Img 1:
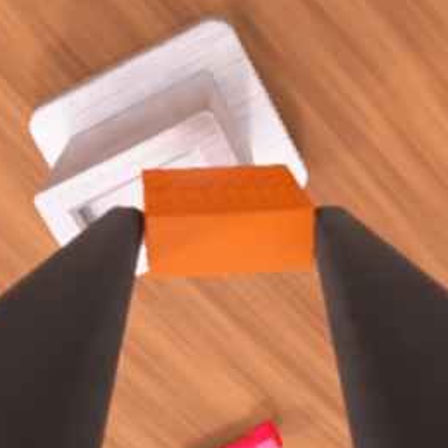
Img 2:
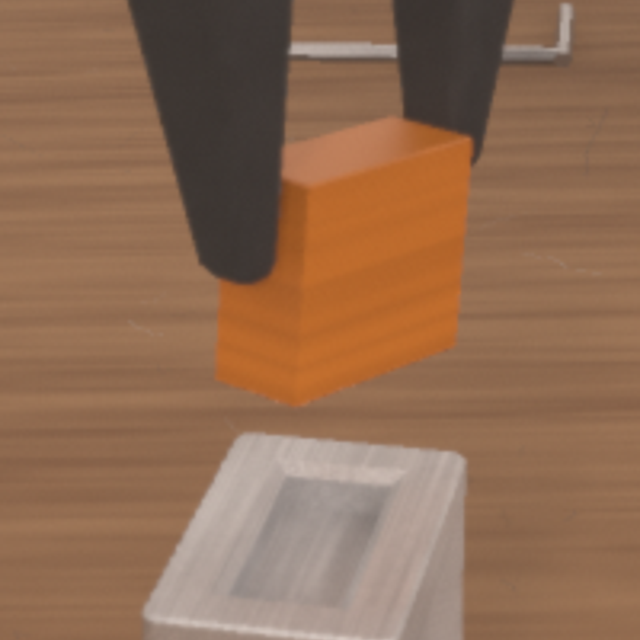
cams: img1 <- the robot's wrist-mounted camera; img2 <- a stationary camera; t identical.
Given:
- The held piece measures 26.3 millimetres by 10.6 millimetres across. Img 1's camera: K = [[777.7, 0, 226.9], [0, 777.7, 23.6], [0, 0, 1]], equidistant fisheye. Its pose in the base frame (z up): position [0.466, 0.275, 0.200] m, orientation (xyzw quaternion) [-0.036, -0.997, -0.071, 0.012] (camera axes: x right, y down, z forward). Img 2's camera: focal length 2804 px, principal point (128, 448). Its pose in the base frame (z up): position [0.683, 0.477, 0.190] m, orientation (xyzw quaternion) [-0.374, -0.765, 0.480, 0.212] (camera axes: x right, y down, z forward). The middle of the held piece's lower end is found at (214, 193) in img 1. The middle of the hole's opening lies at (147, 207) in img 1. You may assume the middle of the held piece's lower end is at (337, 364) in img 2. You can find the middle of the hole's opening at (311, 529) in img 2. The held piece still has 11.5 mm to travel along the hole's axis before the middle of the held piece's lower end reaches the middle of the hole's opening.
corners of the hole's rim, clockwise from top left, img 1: (75, 212), (194, 154), (221, 202), (103, 257)
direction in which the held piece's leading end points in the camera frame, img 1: [-0.13, -0.13, 0.98]
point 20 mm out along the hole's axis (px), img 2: (310, 349)
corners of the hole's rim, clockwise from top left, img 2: (286, 464), (392, 474), (338, 601), (224, 589)
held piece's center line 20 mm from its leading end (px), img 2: (349, 178)
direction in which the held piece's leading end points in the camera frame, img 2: [-0.03, 0.93, 0.38]
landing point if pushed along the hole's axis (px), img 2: (337, 462)
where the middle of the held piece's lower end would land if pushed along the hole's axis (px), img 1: (213, 173)
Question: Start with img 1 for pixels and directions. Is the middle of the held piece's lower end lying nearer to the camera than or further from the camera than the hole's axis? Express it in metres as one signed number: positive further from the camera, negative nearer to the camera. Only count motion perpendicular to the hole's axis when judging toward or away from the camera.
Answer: -0.008
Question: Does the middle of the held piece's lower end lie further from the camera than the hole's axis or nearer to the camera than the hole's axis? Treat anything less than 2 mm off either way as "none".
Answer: nearer
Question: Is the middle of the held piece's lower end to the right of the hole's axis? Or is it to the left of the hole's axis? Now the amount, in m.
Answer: right, 0.012 m
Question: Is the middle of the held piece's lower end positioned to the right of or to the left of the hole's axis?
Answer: right
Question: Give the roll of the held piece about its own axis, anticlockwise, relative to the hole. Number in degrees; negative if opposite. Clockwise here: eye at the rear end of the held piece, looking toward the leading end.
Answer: -27
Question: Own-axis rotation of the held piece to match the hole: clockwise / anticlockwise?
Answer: anticlockwise
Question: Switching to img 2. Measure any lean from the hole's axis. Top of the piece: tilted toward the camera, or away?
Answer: Away
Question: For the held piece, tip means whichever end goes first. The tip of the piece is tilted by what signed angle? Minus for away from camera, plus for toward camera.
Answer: +5°
